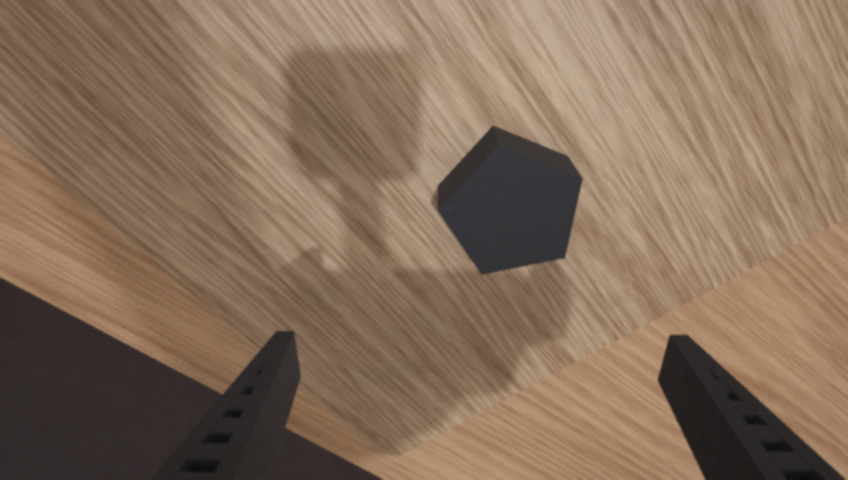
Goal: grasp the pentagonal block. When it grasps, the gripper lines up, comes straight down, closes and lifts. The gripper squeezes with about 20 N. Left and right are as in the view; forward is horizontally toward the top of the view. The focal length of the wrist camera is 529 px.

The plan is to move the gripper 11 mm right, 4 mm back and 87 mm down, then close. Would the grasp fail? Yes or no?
No
